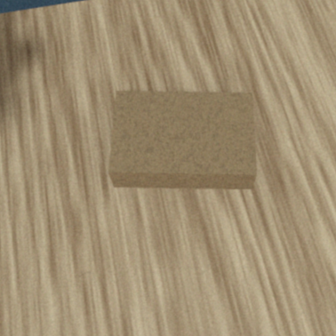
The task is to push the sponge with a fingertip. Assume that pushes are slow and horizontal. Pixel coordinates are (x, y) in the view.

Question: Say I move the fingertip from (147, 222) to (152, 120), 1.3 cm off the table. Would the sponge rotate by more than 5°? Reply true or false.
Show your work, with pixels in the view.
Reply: In the view, it goes mostly up.
The center of mass is at (183, 139).
The push's line passes left of the center of mass.
Pushing up, left of the center of mass, turns it clockwise.
Answer: true
